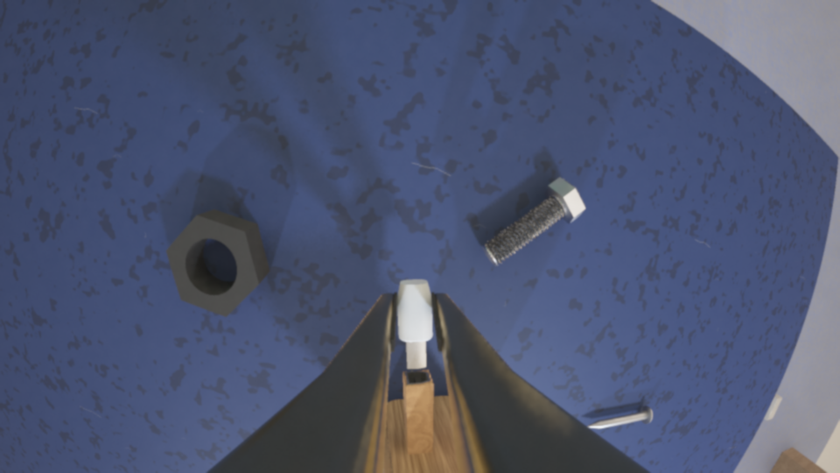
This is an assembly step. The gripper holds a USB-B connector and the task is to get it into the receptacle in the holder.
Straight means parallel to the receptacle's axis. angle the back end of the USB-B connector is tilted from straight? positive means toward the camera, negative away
-5°
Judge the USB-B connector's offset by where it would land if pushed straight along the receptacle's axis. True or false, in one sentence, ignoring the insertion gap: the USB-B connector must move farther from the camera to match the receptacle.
False, it must not move farther from the camera.
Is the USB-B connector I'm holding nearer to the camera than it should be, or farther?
It's farther than it should be.
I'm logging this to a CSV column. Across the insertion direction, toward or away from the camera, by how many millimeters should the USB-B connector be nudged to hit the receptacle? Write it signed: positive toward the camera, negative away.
4.9
